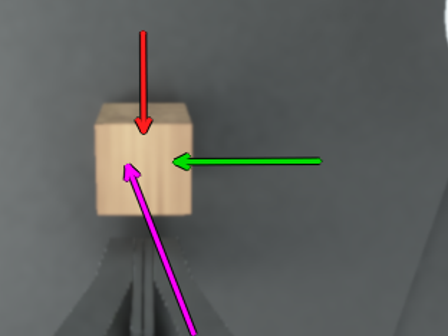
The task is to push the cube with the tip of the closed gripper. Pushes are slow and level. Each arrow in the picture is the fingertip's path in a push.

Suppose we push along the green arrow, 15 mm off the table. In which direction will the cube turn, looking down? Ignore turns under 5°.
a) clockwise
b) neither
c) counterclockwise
b
